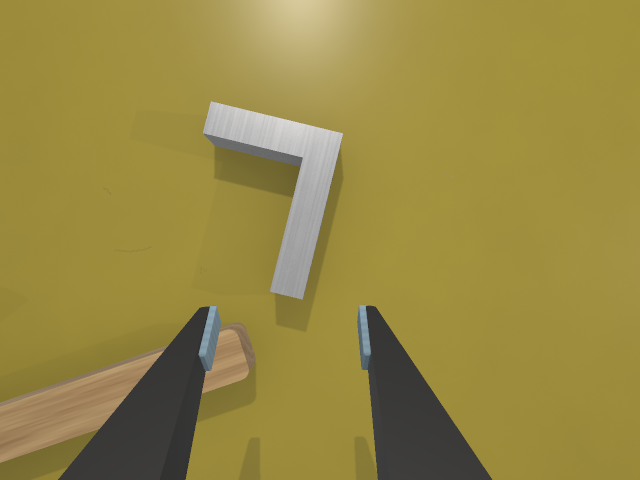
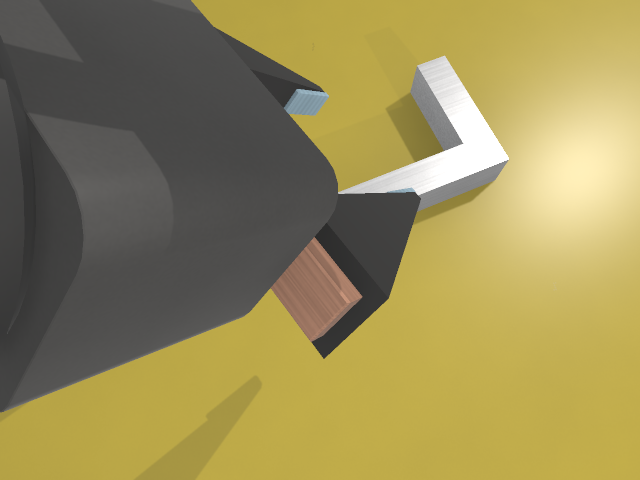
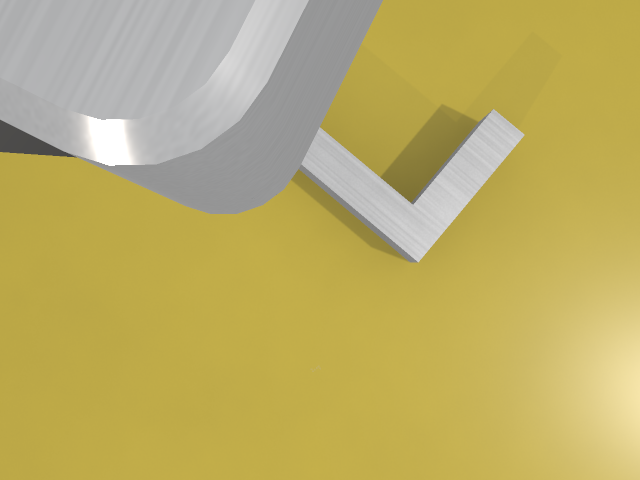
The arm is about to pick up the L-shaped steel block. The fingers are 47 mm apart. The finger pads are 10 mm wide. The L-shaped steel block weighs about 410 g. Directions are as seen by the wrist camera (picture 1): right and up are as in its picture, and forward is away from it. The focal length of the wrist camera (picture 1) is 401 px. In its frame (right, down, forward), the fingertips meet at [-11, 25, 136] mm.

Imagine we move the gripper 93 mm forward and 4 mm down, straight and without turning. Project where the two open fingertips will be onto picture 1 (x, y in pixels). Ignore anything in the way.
[259, 289] and [341, 289]

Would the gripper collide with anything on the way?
Yes
